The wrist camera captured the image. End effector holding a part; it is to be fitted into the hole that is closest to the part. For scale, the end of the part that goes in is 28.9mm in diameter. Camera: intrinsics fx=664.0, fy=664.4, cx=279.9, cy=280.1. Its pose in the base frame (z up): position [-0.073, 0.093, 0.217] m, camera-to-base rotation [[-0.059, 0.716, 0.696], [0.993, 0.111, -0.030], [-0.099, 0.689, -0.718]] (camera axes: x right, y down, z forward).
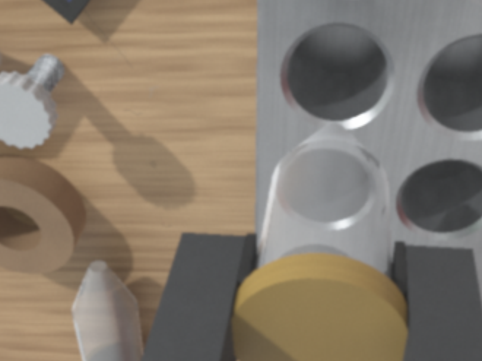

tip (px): (333, 134)
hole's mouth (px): (337, 79)
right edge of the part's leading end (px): (347, 135)
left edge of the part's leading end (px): (320, 133)
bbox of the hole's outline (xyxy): [286, 29, 388, 124]
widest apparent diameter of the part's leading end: 26 px
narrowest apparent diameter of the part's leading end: 23 px
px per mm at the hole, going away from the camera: 3.2
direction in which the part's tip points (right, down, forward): [0.10, -0.69, 0.72]
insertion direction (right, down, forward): [0.10, -0.69, 0.72]
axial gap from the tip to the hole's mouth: 19.9 mm
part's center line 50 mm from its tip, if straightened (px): (324, 254)
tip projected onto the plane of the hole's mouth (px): (336, 98)
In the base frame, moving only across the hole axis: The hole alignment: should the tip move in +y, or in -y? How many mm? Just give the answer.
-y, 0.6 mm
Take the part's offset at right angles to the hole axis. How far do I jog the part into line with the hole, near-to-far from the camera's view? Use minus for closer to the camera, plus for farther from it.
-6.1 mm
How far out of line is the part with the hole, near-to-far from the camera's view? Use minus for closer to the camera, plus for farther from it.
+6.1 mm
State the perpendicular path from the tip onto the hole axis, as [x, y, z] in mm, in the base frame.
[-6.1, -0.6, 0.0]
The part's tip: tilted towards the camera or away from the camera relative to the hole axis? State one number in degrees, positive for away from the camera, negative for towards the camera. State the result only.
0
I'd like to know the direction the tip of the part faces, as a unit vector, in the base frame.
[0.00, 0.00, -1.00]
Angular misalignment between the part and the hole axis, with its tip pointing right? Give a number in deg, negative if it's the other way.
0
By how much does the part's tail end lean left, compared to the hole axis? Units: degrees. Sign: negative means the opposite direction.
0
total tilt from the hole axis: 0°
